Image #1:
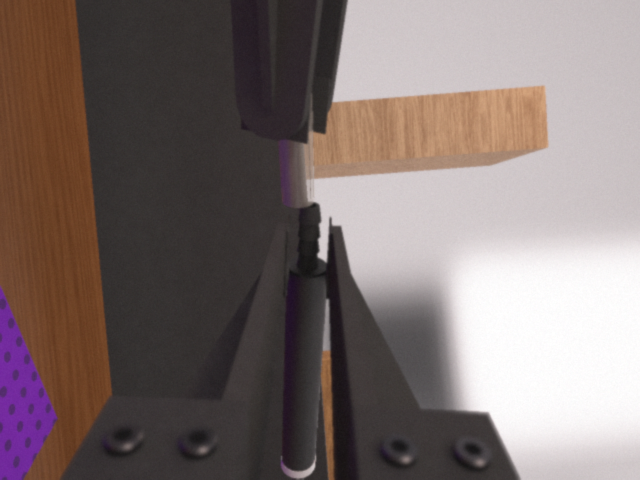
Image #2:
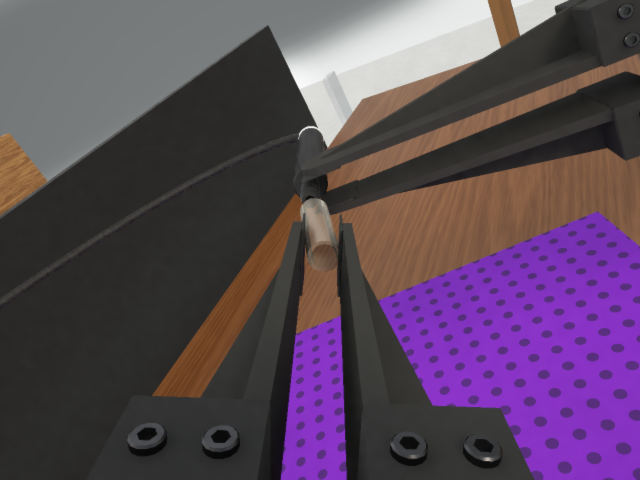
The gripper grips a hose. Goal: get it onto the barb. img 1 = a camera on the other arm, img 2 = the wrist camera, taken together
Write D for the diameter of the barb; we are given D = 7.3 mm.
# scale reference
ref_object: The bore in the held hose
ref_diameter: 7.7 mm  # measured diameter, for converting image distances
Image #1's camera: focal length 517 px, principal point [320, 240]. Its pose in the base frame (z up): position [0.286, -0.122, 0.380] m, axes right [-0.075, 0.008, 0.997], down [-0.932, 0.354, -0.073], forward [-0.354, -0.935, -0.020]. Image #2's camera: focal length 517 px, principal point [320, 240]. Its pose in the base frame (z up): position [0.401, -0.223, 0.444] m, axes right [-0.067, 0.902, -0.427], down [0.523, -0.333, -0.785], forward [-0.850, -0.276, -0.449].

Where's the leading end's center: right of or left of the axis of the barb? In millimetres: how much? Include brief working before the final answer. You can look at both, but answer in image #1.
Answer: Leading end at [298, 200], barb at [310, 205]
Gap along the axis ≈ 1.2 mm
Pushed straight on, it lands at [298, 204]
Its miss has a component of 12.4 px left
Scale that way ≈ 3.31 px/mm
Offset = 12.4 / 3.31 = 3.7 mm
Answer: left, 3.7 mm
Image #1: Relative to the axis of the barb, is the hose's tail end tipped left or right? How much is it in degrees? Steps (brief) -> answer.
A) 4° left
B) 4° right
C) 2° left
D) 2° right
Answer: Leading end at [298, 200]
10 mm back along its center line: [297, 170]
If it were straight, that would be at [299, 169]
The difference has a component of 2.5 px left
At about 3.44 px/mm, that's 2.5 / 3.44 = 0.7 mm
Its tail end leans asin(0.7 / 10) = 4° that way, so its leading end points right
Answer: A
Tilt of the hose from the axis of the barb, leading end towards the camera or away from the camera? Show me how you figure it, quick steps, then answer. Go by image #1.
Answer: Leading end at [298, 200]
10 mm back along its center line: [297, 170]
If it were straight, that would be at [299, 169]
The difference has a component of 0.7 px towards the camera
At about 1.27 px/mm, that's 0.7 / 1.27 = 0.6 mm
Its tail end leans asin(0.6 / 10) = 3° that way, so its leading end points away from the camera
Answer: away
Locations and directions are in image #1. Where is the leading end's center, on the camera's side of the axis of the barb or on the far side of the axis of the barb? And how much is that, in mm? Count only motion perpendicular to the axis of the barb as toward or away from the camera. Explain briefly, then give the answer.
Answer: Image #1: leading end at [298, 200], barb at [310, 205]
Image #2: leading end at [314, 211], barb at [310, 200]
Let g be the gap along the axis, d the offset away from image #1's camera, and s the offset to the right in image #1
s ≈ -3.7 mm
In image #1 it looks 1.1 mm out along the axis: 0.9 g + 0.43 d + 0.01 s = 1.1
In image #2 it looks 1.4 mm across the axis (right is positive): -0.9 d - 0.44 s = 1.4
Solving: g = 1.1 mm, d = 0.3 mm
Answer: far side, 0.3 mm
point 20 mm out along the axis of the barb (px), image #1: [313, 141]
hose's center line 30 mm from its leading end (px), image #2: [322, 246]
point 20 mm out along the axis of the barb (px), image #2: [309, 219]
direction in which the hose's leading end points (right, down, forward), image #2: [-0.09, -0.40, 0.91]
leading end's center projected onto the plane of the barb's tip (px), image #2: [314, 210]
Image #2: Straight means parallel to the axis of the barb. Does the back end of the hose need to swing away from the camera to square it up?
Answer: No
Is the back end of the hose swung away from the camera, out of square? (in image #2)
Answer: Yes
